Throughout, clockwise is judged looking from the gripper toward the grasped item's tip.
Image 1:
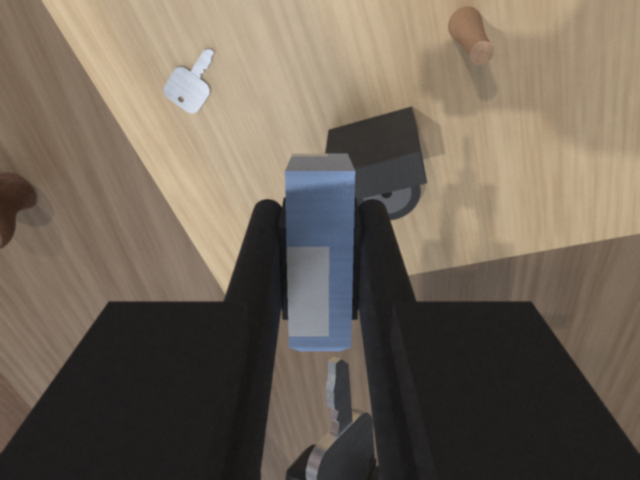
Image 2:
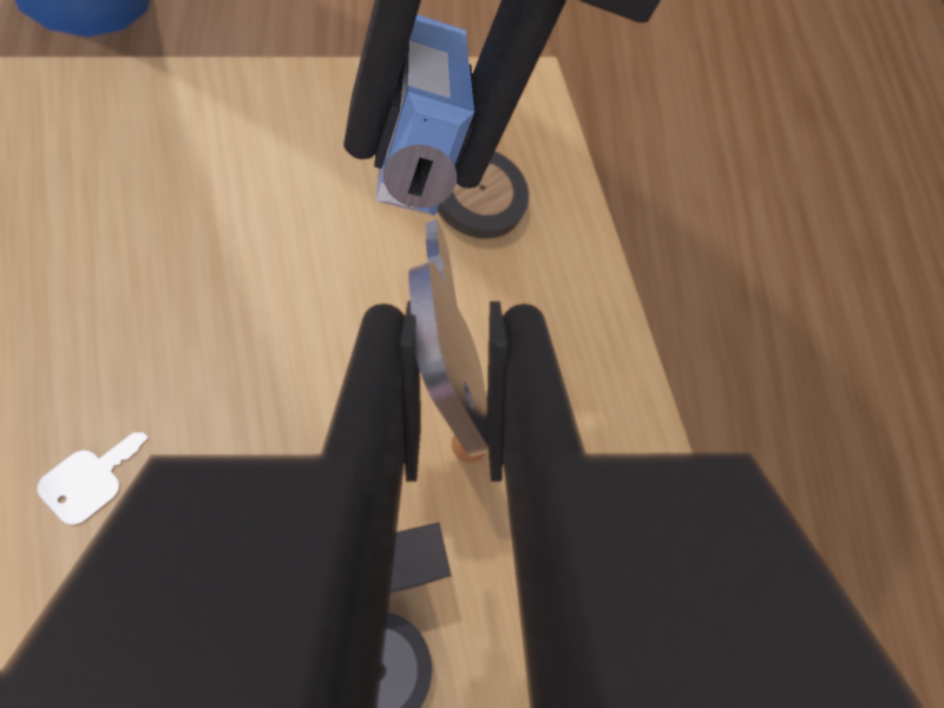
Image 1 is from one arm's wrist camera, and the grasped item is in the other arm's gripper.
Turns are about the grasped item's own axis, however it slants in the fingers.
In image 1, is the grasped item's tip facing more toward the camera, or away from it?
toward

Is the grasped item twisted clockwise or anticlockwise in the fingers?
anticlockwise
